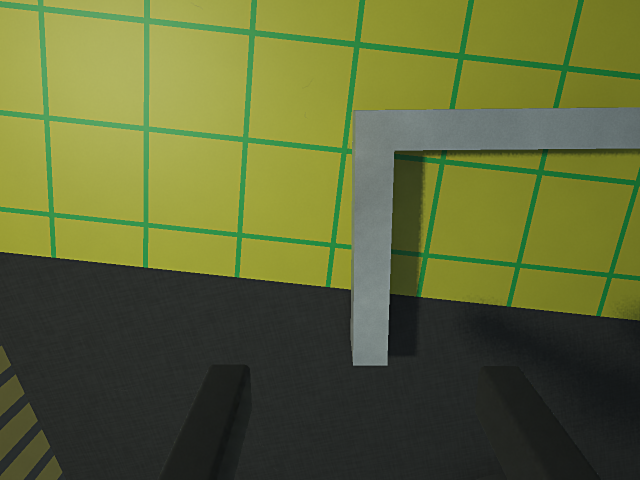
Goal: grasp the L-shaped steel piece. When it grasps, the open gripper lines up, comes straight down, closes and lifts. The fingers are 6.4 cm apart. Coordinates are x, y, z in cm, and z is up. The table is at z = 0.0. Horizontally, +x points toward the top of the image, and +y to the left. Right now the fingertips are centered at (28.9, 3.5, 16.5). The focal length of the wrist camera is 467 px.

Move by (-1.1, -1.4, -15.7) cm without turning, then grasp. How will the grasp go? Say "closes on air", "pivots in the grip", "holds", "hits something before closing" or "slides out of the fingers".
pivots in the grip

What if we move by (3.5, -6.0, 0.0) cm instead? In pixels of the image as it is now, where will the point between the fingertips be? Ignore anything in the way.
(593, 274)

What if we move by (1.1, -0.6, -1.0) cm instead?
(381, 335)

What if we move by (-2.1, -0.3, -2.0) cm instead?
(365, 406)

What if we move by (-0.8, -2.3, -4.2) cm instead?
(415, 341)

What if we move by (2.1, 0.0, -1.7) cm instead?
(360, 297)

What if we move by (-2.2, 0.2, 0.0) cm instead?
(355, 451)

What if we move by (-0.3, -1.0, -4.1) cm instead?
(381, 330)
